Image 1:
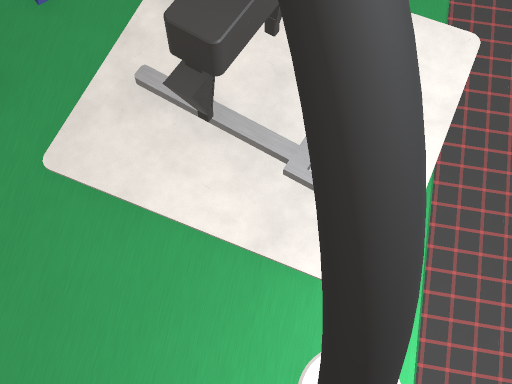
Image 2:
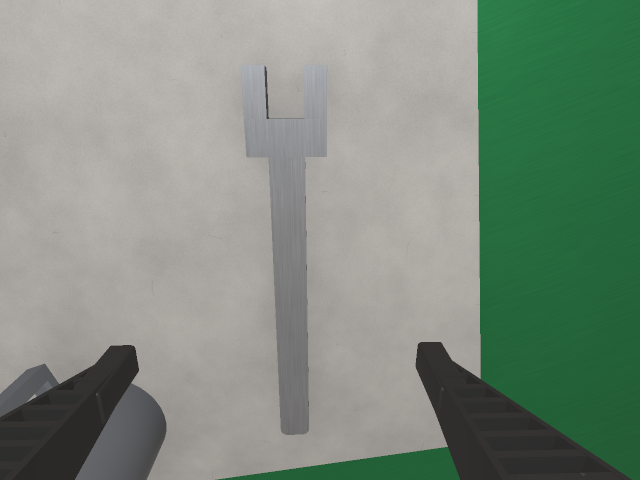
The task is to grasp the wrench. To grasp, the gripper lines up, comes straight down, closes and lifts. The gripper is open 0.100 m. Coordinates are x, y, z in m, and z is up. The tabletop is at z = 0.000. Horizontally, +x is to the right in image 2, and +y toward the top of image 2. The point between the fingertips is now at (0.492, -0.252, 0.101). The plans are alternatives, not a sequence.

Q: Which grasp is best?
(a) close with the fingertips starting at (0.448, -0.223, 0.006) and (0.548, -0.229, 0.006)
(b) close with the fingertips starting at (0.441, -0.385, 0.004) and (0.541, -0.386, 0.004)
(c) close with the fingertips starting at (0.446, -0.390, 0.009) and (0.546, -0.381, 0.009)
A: (a)
